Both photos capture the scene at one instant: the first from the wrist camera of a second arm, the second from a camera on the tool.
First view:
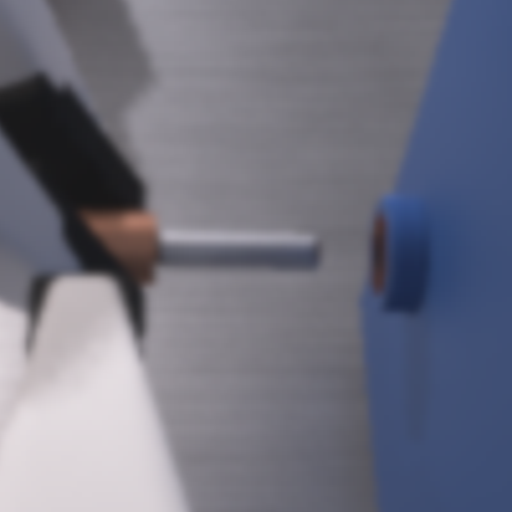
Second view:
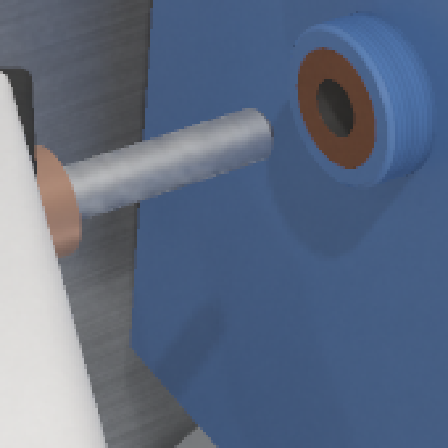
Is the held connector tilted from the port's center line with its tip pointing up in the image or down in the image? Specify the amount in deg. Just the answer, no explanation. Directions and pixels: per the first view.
0.0°
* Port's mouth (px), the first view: [378, 254]
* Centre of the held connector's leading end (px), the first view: [318, 252]
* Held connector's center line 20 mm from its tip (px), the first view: [137, 248]
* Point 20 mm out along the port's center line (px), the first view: [197, 250]
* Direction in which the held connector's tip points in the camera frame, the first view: [1.00, 0.02, 0.00]
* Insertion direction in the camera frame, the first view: [1.00, 0.02, 0.00]
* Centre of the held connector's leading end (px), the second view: [263, 131]
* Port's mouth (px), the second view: [335, 108]
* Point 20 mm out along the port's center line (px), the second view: [108, 181]
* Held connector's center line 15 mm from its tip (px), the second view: [88, 188]
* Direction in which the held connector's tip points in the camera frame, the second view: [0.89, -0.25, 0.39]
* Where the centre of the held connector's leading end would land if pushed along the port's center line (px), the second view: [335, 108]
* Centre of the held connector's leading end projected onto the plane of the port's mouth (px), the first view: [378, 254]
